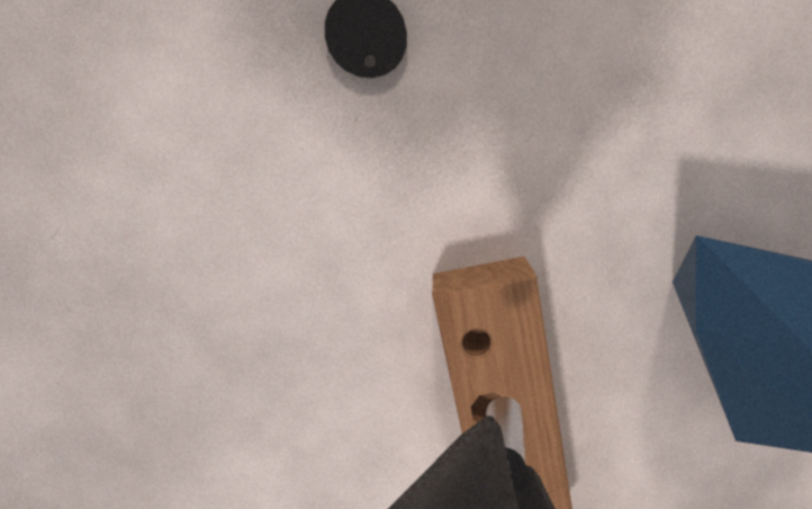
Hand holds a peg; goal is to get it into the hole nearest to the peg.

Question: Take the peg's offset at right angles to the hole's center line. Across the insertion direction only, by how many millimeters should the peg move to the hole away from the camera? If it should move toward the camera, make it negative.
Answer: -2.0 mm
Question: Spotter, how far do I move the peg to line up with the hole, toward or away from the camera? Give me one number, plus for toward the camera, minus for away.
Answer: +2.0 mm
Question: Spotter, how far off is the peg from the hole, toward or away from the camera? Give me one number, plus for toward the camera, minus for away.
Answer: -2.0 mm
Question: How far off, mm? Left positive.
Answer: -3.9 mm
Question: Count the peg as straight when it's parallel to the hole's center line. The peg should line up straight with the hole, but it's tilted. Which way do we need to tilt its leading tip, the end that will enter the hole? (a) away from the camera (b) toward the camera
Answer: b
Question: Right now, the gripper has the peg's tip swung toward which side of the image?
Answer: Right
